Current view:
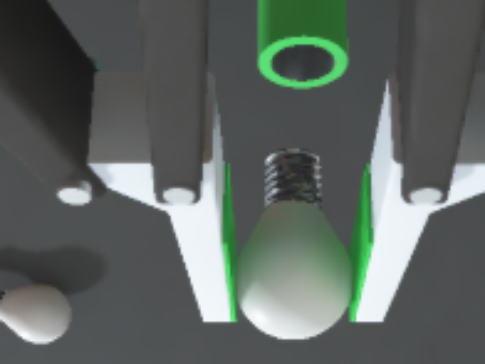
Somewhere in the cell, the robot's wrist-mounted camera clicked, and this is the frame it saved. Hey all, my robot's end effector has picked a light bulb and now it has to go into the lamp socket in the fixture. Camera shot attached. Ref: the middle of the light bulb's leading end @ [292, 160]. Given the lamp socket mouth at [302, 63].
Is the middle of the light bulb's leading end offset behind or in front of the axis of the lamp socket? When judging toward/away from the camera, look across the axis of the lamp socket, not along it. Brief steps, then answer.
Leading end at [292, 160], lamp socket at [302, 63]
Gap along the axis ≈ 14.6 mm
Pushed straight in, it lands at [292, 97]
Its miss has a component of 34.0 px away from the viewer
Scale that way ≈ 2.65 px/mm
Offset = 34.0 / 2.65 = 12.8 mm
Final answer: Behind
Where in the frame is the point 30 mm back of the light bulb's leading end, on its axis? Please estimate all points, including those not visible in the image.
[293, 295]
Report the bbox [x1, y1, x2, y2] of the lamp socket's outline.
[270, 44, 335, 81]
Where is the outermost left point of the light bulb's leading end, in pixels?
[265, 160]
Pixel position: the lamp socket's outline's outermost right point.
[335, 62]
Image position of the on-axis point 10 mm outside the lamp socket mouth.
[303, 108]
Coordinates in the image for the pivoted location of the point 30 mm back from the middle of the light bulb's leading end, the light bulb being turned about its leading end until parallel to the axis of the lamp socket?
[293, 295]
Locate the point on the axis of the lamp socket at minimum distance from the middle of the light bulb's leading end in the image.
[303, 129]
